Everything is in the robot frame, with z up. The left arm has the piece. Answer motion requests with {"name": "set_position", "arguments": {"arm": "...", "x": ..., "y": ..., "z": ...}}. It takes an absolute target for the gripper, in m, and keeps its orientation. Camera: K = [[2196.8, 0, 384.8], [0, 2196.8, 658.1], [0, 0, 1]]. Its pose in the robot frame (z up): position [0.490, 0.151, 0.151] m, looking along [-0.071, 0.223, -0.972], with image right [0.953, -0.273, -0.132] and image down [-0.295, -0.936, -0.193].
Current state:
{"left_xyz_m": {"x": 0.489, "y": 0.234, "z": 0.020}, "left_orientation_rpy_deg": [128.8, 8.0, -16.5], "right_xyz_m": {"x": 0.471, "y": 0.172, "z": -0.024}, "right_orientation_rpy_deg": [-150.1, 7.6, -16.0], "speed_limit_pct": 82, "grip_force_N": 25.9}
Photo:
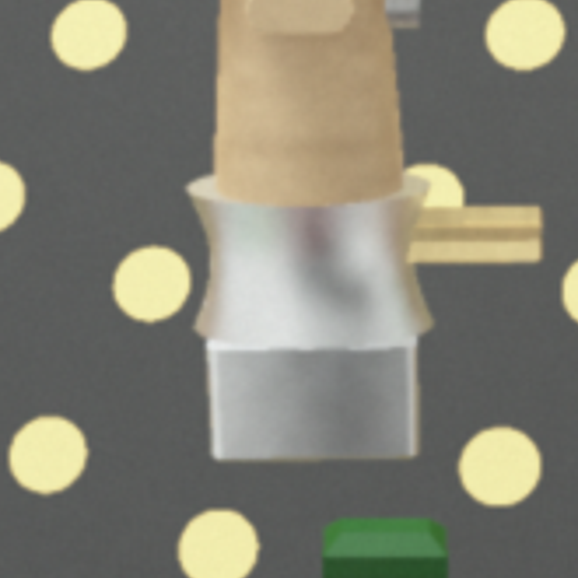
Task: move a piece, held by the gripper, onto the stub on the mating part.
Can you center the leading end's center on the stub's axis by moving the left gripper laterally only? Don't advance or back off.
{"name": "set_position", "arguments": {"arm": "left", "x": 0.493, "y": 0.228, "z": 0.025}}

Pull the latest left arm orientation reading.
[128.8, 8.0, -16.5]
